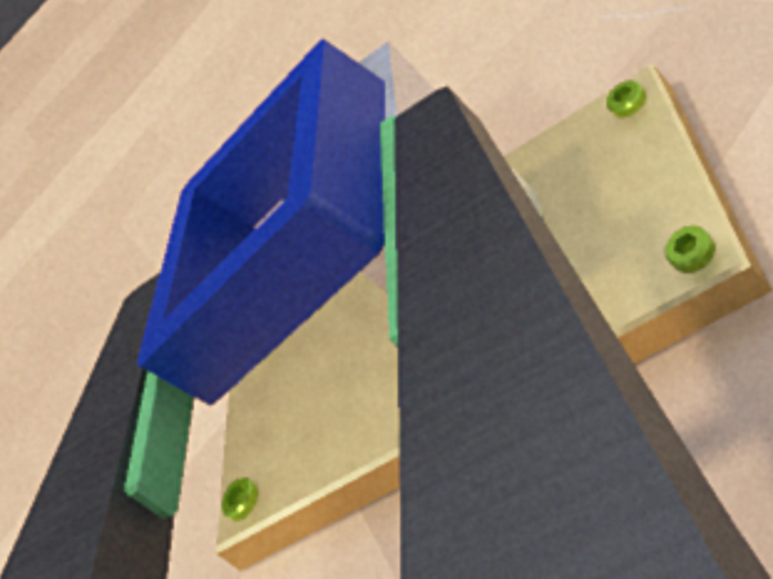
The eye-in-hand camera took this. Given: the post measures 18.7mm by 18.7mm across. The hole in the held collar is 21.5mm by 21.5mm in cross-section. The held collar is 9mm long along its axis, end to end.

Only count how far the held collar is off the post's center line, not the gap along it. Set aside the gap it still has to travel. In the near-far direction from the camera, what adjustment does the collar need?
Move it farther from the camera.

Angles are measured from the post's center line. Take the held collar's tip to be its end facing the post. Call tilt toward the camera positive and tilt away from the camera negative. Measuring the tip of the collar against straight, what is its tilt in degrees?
+9°

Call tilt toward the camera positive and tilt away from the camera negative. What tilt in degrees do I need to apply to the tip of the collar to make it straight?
-9°

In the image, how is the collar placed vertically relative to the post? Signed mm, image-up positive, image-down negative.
-13.1 mm

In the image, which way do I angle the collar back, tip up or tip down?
Tip down
